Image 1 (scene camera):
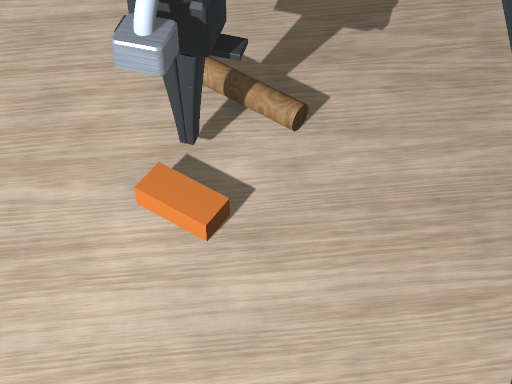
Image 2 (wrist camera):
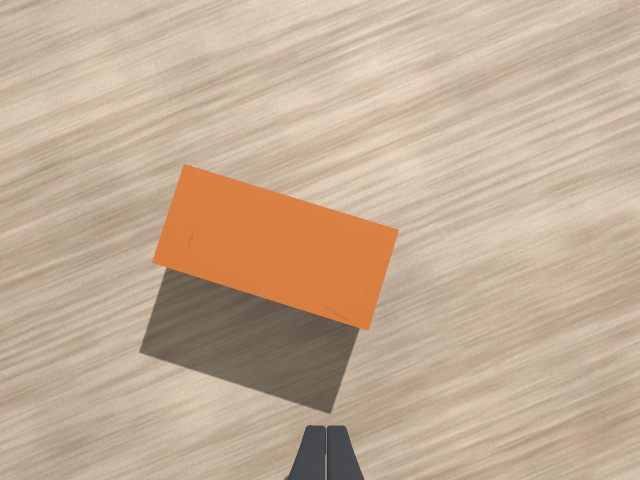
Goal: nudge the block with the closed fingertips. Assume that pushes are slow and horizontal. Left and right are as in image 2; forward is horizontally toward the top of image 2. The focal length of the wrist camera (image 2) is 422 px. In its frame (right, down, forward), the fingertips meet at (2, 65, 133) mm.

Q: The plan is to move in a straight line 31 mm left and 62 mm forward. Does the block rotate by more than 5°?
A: Yes
